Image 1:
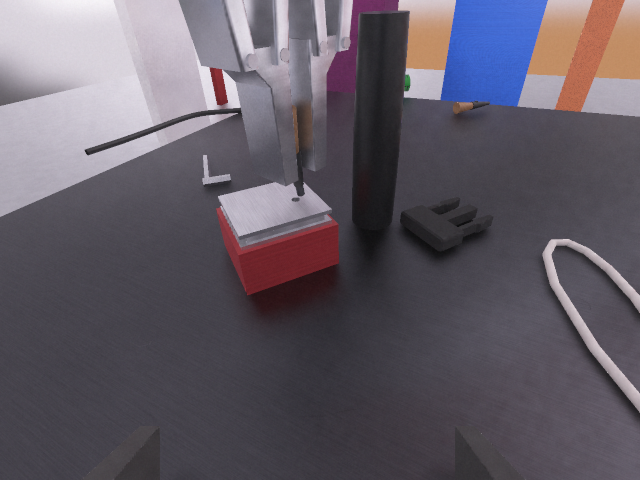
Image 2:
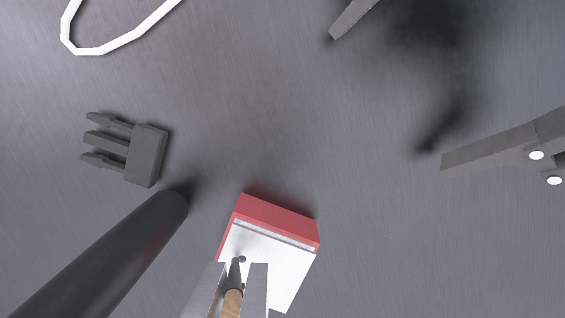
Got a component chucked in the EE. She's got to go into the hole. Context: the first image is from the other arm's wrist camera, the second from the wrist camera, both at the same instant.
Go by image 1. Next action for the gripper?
Swing the component's back end 7 degrees to the right and 7 degrees further from the camera, pivoting on its leading end. Move the component 3.0 mm to the left and 1.6 mm nearer to the camera. Then guide it straight in.
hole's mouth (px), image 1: (295, 199)
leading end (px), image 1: (301, 194)
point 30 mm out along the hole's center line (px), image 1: (290, 145)
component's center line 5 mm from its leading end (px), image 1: (299, 186)
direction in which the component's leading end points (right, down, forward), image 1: [0.15, 0.72, 0.68]
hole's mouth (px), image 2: (242, 259)
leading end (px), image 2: (235, 260)
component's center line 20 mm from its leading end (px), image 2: (233, 286)
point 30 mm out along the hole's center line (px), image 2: (229, 302)
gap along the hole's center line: 2.1 mm
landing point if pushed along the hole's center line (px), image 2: (235, 257)
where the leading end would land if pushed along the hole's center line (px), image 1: (301, 197)

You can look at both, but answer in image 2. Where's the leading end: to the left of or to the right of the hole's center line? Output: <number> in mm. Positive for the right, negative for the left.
-3.4

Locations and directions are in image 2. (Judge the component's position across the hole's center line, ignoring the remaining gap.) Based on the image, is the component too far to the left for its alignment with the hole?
Yes

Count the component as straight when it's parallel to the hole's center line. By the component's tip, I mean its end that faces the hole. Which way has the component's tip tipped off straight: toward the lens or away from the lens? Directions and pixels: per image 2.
Away from the lens, by 3°.
